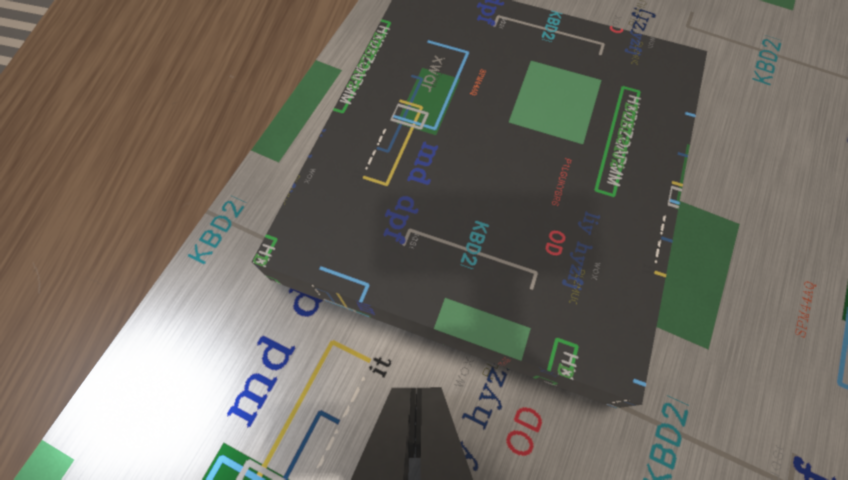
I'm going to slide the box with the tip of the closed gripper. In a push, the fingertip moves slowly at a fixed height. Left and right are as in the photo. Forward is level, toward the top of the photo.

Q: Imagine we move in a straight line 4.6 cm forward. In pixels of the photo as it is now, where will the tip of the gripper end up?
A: (417, 260)

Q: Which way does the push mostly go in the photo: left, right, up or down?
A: up

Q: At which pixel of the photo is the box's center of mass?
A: (497, 161)

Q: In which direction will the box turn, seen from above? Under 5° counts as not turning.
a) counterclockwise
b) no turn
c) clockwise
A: c
